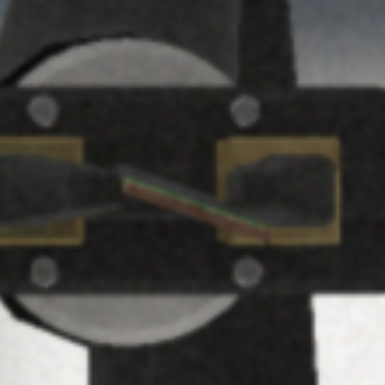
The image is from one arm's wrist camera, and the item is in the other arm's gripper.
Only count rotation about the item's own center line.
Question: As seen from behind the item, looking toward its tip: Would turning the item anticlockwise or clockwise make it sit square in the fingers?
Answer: Clockwise
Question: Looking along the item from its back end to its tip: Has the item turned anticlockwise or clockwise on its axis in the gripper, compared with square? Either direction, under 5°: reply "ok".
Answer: Anticlockwise
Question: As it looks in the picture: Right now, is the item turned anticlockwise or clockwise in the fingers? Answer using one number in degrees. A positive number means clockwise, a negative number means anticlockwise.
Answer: 19.3
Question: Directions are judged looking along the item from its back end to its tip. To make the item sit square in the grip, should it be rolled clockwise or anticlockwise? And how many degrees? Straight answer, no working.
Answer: Clockwise, 19.3°
